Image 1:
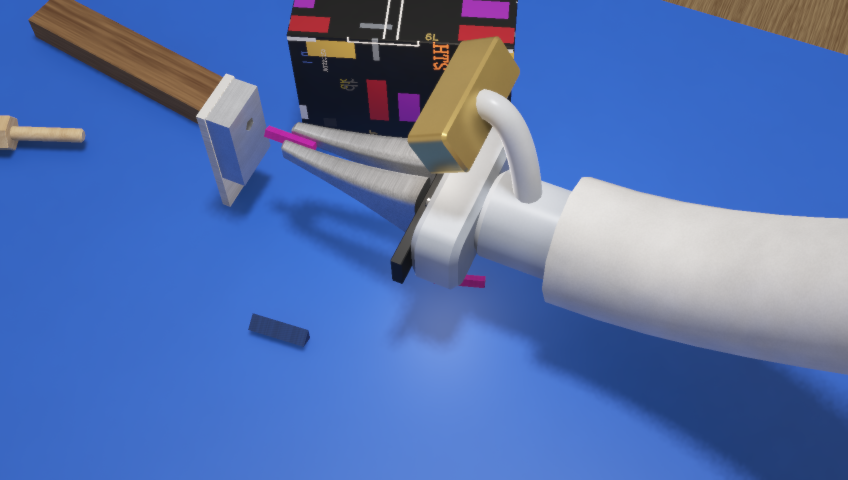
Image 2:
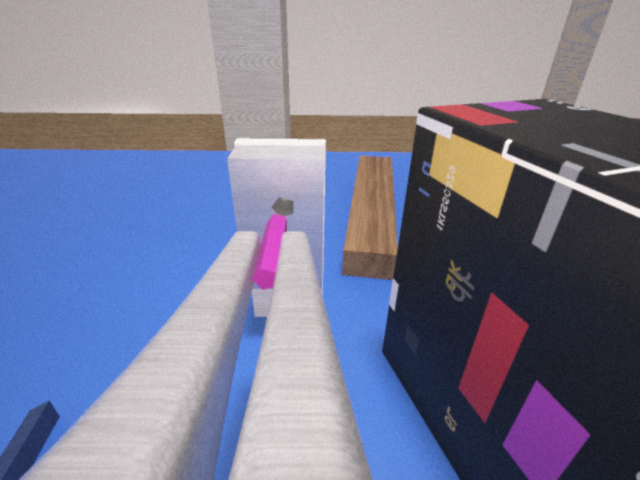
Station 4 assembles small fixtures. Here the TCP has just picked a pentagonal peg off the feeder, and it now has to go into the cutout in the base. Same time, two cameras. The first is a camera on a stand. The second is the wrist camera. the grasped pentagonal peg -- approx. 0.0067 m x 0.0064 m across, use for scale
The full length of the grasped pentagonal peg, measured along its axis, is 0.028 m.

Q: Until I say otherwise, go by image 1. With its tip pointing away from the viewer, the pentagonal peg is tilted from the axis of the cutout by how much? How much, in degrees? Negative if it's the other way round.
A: 0
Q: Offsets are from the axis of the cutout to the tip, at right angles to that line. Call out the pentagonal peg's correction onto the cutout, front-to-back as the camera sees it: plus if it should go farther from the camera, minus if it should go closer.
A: +1 mm
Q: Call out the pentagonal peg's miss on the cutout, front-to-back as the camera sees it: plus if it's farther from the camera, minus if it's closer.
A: -1 mm
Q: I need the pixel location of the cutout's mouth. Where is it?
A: [249, 124]
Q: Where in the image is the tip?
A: [267, 131]
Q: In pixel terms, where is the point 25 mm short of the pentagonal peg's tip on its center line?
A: [308, 146]
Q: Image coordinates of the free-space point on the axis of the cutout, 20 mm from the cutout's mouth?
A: [282, 136]
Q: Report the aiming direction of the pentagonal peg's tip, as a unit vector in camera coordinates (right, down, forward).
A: [-0.91, -0.34, 0.23]
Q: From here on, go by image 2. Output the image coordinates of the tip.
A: [277, 222]
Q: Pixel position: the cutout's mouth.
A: [283, 207]
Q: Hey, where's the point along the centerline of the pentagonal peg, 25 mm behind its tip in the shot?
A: [267, 272]
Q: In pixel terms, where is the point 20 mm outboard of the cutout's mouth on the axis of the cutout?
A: [277, 238]
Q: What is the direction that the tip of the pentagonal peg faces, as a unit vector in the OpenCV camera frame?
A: [0.00, -0.53, 0.85]
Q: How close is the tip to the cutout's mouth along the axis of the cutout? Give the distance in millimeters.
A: 11 mm
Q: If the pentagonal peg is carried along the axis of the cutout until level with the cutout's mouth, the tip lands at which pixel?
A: [281, 206]
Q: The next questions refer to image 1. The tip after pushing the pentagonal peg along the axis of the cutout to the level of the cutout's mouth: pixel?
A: [248, 125]
